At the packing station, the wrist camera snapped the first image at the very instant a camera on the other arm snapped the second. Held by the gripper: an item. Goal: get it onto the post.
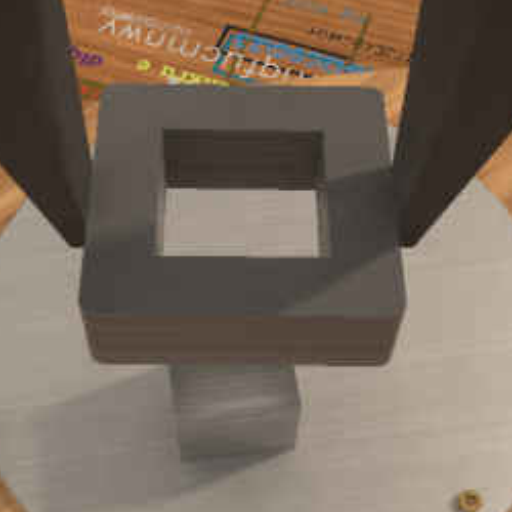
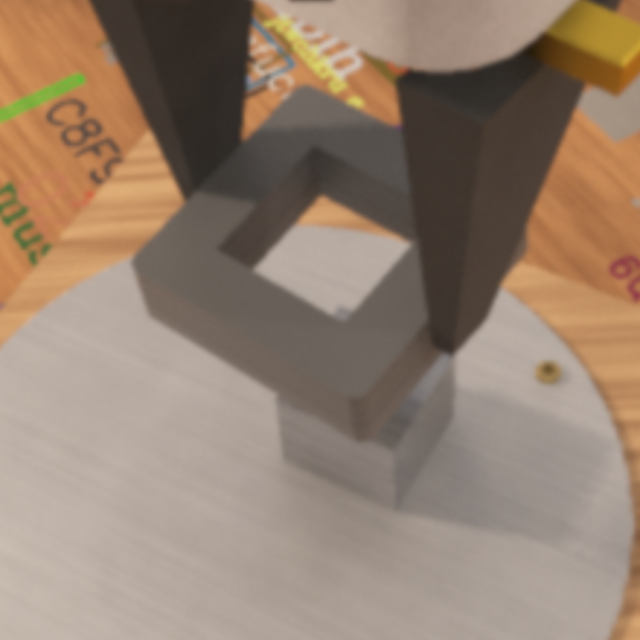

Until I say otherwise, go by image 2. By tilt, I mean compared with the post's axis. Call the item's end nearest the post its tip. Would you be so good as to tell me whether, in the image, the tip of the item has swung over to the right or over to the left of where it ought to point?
It has swung 2.9° over to the right.
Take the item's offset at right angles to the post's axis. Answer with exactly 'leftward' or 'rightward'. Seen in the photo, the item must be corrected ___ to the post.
rightward
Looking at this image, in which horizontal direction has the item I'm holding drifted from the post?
To the left.
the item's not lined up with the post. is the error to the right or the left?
to the left
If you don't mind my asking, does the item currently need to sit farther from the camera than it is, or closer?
farther
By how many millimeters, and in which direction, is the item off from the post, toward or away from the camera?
1.9 mm toward the camera
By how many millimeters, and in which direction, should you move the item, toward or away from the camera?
1.9 mm away from the camera
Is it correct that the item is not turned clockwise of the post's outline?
No
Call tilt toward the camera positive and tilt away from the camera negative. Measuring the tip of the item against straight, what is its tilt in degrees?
-2.6°
